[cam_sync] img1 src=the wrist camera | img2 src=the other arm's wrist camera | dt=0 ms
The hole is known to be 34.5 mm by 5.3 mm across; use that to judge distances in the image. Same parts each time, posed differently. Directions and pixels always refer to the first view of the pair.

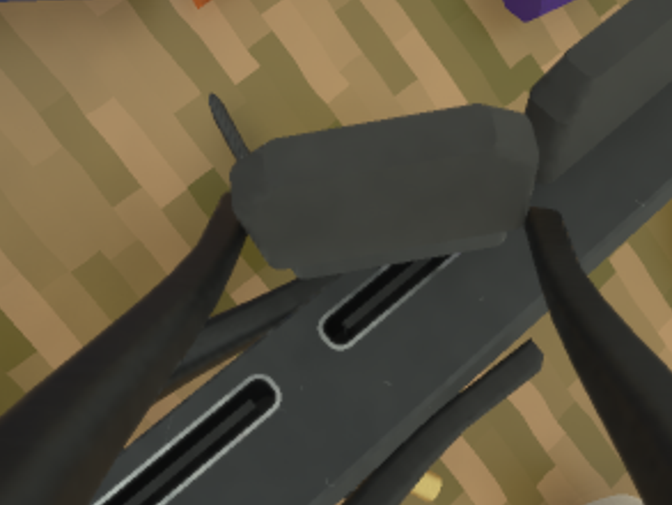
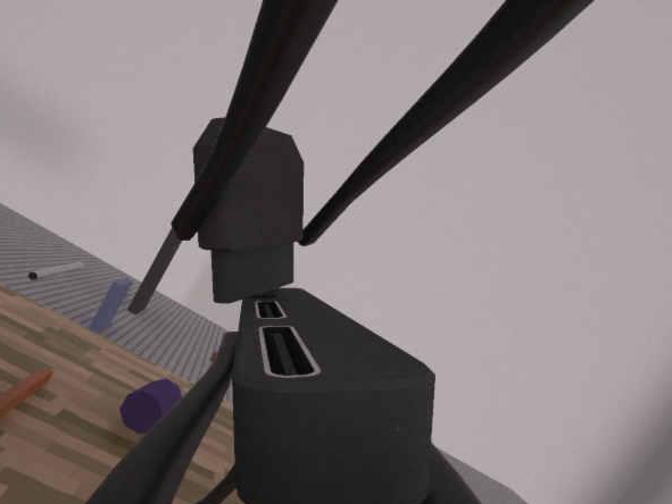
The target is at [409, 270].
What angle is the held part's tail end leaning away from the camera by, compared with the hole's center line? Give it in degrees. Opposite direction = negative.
-4

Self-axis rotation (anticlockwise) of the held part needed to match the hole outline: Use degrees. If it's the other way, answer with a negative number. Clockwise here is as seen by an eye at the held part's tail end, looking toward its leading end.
33

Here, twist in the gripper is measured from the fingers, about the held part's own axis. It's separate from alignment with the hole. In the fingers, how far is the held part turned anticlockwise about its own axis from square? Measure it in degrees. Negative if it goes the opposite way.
12
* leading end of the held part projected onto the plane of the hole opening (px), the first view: [398, 259]
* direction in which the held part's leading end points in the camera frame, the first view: [0.08, 0.37, 0.92]

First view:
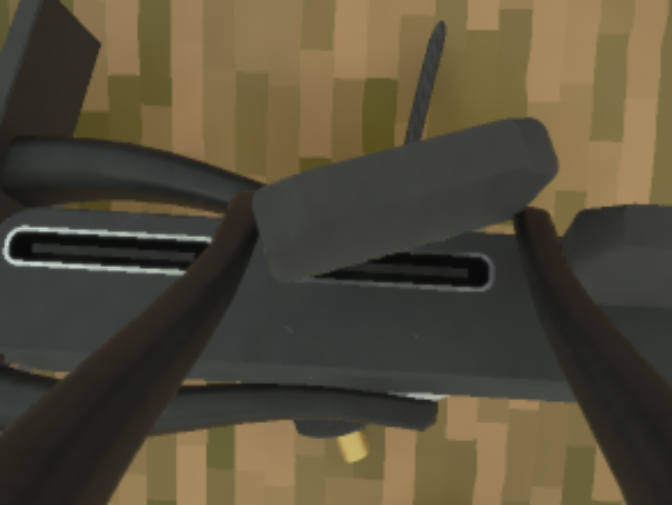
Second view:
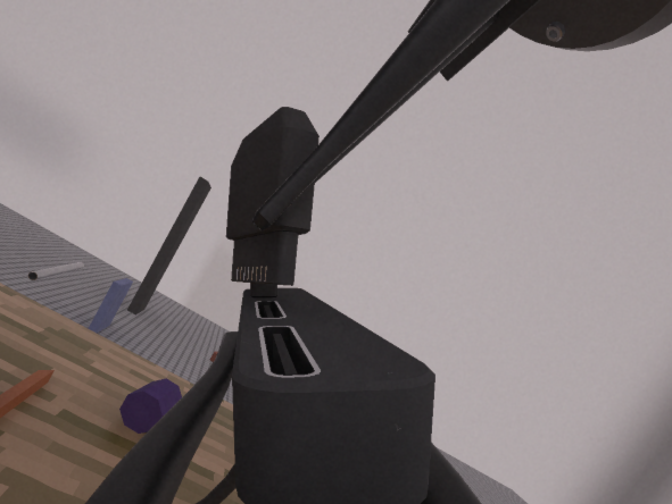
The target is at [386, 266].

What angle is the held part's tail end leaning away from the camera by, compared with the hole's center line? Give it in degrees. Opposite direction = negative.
-6

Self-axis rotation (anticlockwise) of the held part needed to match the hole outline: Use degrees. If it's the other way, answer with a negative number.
-20

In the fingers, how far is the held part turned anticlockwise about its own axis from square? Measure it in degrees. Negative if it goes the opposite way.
20
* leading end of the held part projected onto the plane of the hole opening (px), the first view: [386, 252]
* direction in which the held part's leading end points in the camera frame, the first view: [-0.07, 0.26, 0.96]

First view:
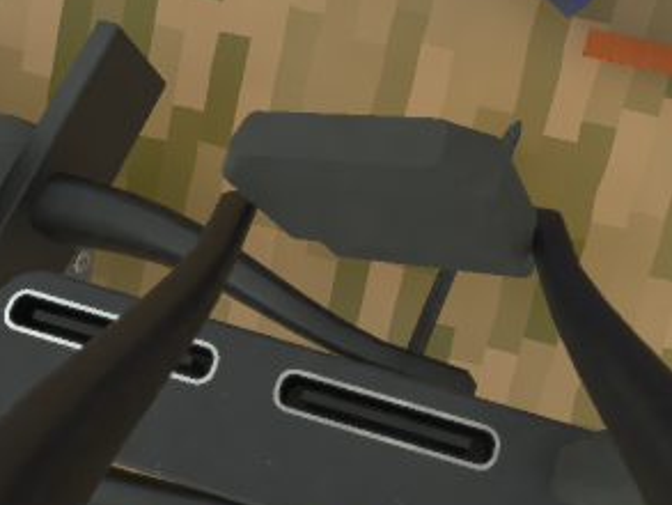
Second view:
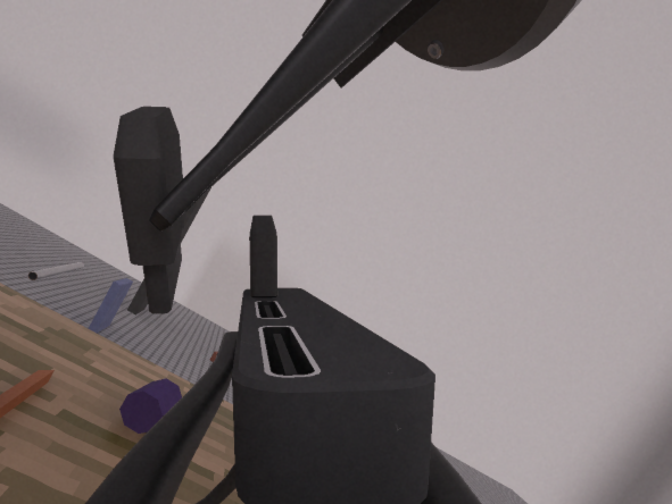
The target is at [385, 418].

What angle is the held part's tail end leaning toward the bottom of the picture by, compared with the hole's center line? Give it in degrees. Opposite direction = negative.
-5

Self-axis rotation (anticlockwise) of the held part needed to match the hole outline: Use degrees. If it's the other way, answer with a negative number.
-3

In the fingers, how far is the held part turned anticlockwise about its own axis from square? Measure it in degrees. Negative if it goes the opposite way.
-11
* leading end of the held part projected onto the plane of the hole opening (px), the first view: [426, 266]
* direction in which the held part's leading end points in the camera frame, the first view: [0.34, 0.42, 0.84]

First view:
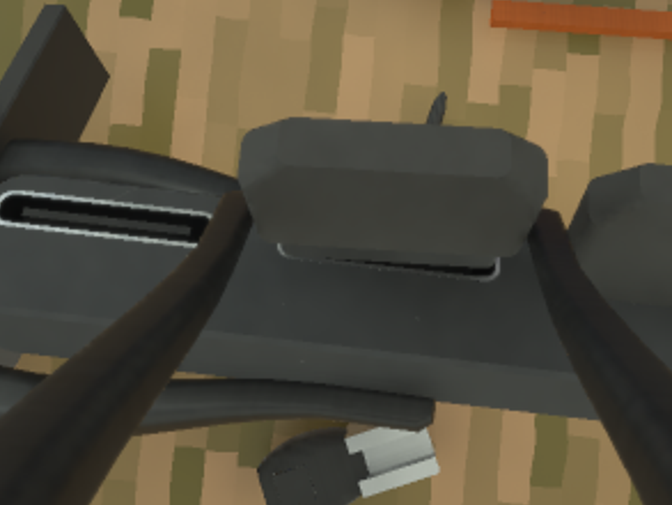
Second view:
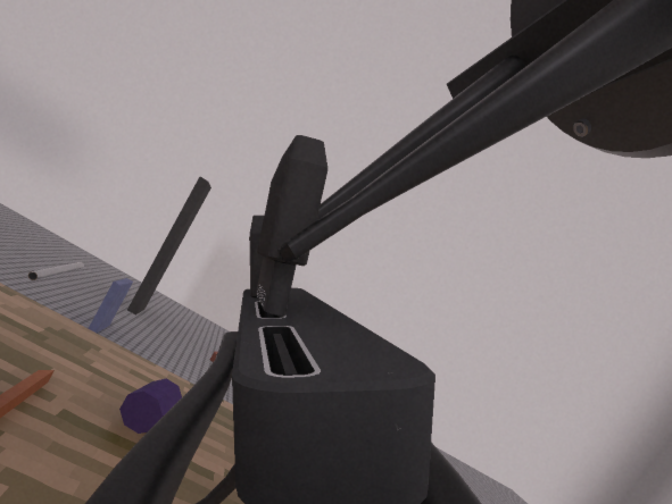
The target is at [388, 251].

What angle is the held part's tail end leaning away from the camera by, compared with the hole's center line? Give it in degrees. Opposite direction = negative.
-13

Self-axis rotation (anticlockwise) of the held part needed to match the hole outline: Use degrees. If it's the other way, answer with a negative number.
-3

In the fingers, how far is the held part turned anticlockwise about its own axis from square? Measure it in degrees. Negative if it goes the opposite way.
0
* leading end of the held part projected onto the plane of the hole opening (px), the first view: [388, 251]
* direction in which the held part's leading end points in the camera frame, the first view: [-0.01, 0.36, 0.93]
